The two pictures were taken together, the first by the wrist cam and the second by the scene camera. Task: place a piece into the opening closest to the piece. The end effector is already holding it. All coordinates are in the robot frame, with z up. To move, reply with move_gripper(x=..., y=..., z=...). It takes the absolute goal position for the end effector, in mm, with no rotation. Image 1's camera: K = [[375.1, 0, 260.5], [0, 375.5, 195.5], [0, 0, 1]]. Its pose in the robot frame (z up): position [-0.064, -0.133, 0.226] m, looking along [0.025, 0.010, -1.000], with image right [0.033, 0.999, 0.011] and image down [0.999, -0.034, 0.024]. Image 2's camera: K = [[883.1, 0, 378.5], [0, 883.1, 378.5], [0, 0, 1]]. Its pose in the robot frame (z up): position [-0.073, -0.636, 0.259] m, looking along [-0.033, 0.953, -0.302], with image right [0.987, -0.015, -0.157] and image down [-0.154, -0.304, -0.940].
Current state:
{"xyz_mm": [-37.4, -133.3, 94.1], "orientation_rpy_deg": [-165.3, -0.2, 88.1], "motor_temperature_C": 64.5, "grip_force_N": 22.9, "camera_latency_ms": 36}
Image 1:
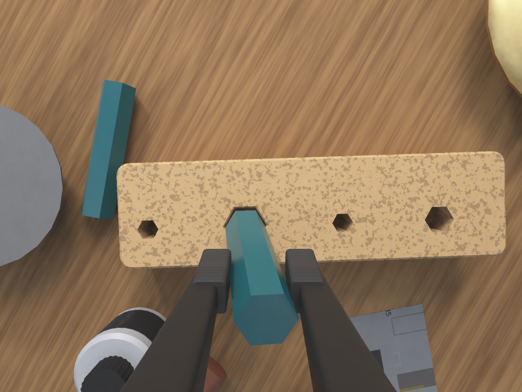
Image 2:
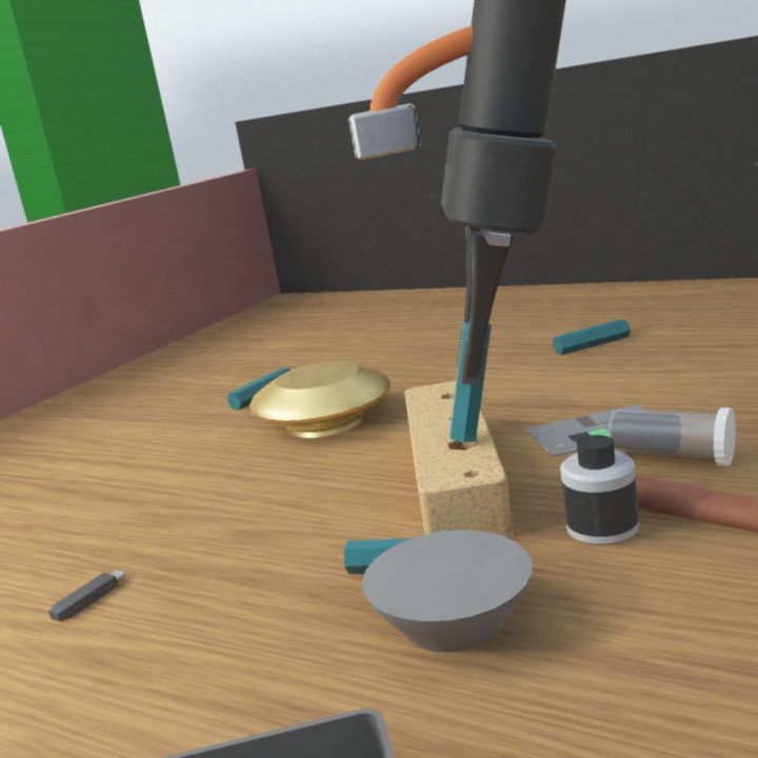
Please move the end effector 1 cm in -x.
move_gripper(x=-47.4, y=-133.3, z=94.1)
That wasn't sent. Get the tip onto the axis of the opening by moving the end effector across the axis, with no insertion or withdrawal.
move_gripper(x=-37.4, y=-133.3, z=94.1)
